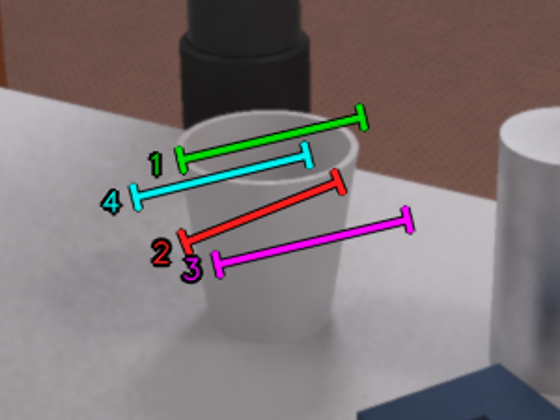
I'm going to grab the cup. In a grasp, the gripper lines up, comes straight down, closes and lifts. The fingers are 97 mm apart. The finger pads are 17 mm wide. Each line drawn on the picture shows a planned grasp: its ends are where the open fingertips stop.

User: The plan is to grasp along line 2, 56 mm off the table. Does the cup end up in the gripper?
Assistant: Yes
